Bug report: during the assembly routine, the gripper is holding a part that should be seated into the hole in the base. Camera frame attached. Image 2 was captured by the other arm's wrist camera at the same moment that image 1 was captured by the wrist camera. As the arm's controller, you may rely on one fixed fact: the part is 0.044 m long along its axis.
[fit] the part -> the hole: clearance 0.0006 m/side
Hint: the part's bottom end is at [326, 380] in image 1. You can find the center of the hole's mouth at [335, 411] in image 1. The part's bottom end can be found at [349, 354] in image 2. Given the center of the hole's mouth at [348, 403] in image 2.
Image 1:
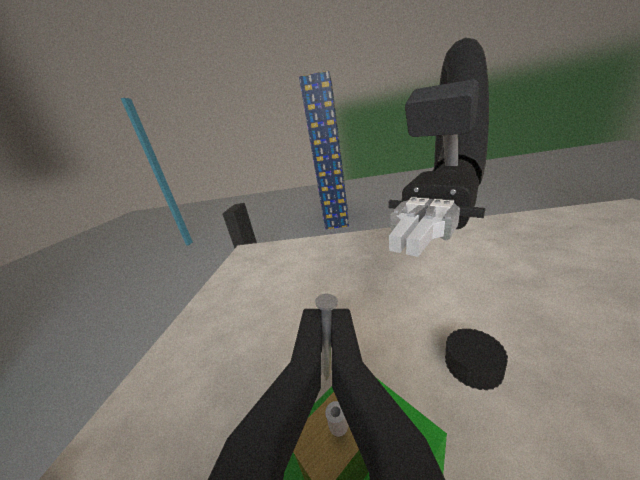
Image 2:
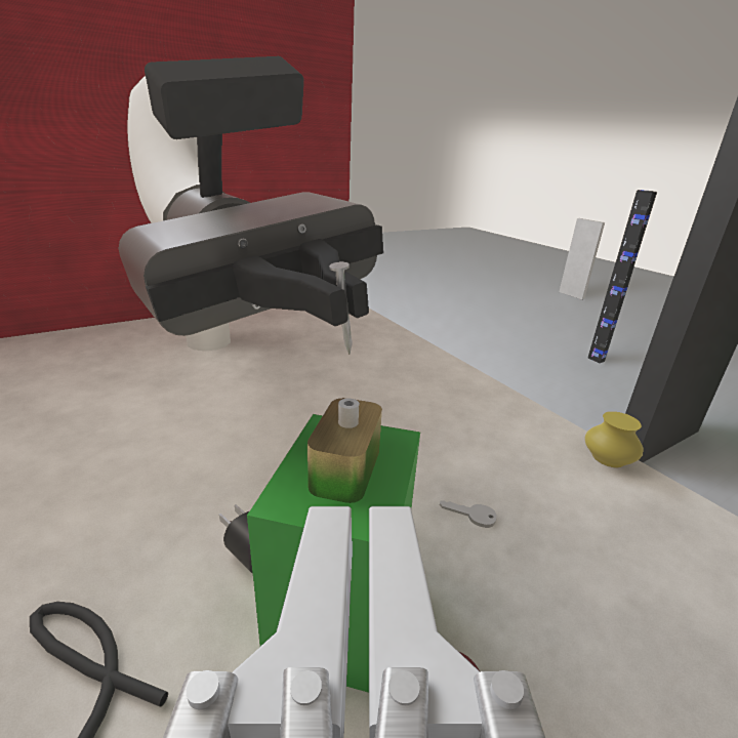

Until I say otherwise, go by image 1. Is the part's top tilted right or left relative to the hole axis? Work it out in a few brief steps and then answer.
Bottom at [326, 380]
30 mm back along its center line: [326, 328]
If it were straight, that would be at [314, 329]
The difference has a component of 11.8 px right
At about 2.57 px/mm, that's 11.8 / 2.57 = 4.6 mm
Its top leans asin(4.6 / 30) = 9° that way, so its bottom points left
Answer: right
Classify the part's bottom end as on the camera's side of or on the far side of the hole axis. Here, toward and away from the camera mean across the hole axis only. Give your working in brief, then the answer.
Image 1: bottom at [326, 380], hole at [335, 411]
Image 2: bottom at [349, 354], hole at [348, 403]
Let g be the gap along the axis, d the offset away from image 1's camera, and s the offset to the right in image 1
s ≈ -0.7 mm
In image 1 it looks 12.0 mm out along the axis: 0.51 g + 0.86 d = 12.0
In image 2 it looks 23.1 mm out along the axis: 0.86 g - 0.35 d - 0.37 s = 23.1
Solving: g = 26.0 mm, d = -1.4 mm
Answer: camera's side
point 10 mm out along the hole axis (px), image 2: [349, 385]
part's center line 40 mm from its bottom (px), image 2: [340, 273]
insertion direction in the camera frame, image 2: [-0.05, 0.89, 0.45]
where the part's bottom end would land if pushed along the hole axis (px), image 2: [347, 401]
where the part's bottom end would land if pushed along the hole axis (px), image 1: [334, 415]
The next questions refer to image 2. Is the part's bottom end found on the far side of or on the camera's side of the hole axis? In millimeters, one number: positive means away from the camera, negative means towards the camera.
+1.5
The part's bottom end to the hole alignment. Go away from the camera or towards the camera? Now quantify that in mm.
towards, 1.5 mm
